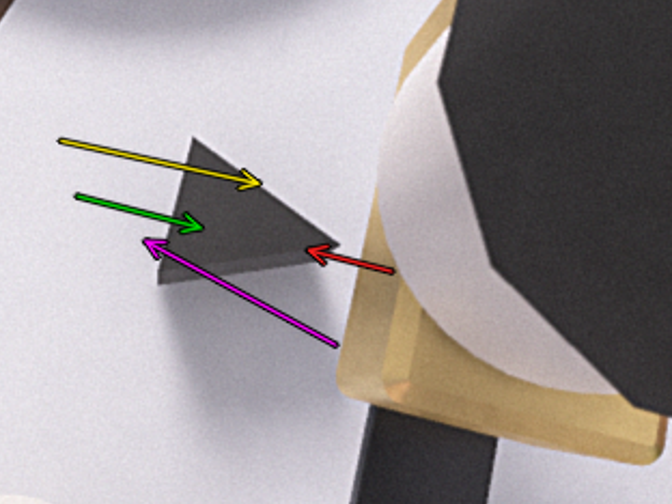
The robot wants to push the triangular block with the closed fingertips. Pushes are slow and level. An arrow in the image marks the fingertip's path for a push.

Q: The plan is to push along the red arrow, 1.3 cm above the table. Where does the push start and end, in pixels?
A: From (391, 271) to (309, 250)

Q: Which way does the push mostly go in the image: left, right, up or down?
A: left

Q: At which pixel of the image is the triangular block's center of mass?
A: (225, 227)

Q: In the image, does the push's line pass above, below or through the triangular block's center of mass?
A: Through it

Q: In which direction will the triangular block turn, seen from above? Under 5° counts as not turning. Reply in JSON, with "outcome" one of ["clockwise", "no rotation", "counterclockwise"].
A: {"outcome": "no rotation"}
